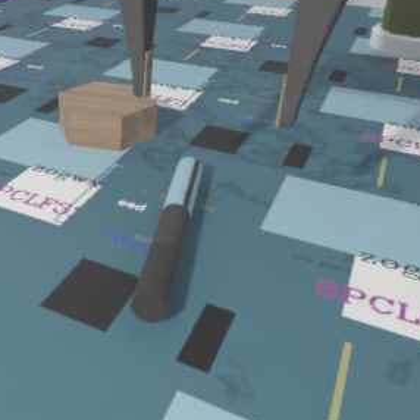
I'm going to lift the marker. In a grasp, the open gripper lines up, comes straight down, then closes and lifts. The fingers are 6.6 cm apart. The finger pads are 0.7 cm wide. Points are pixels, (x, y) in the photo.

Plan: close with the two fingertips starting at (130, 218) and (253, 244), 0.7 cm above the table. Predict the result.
It's held firmly, and lifts cleanly.
